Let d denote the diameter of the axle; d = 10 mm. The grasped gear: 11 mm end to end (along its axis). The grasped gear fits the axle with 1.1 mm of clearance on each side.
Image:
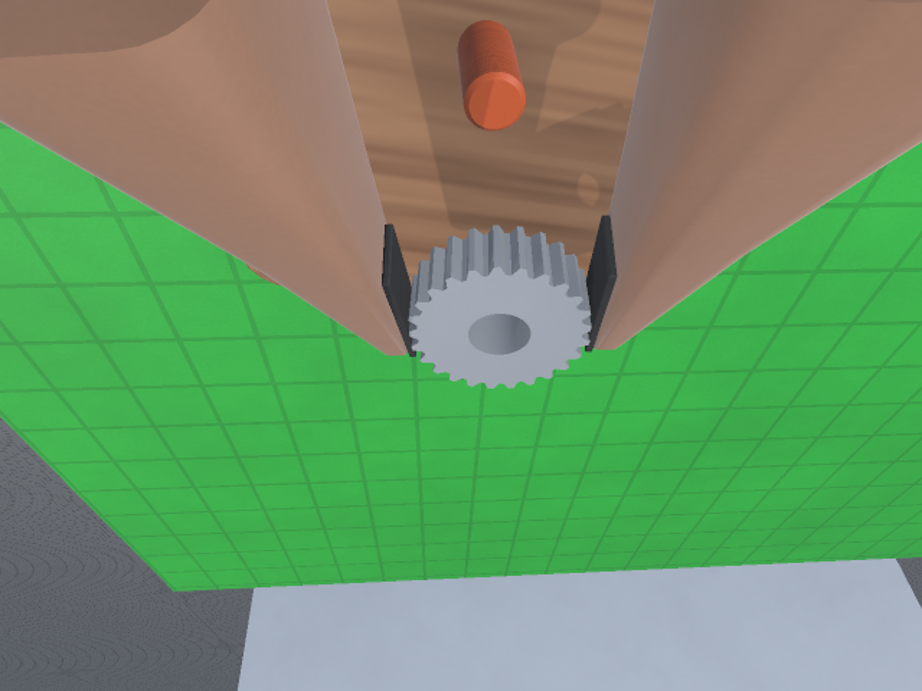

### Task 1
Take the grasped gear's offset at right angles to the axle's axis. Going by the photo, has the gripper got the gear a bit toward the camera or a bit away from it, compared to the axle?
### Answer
A bit away from the camera, 39.3 mm.
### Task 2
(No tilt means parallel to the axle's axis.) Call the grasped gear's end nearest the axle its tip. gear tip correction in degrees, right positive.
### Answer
-4
